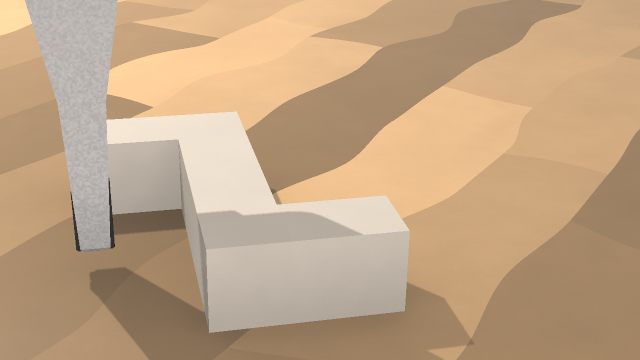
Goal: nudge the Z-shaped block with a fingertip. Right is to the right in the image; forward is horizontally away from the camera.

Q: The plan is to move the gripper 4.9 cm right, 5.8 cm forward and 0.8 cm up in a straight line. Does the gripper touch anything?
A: Yes.
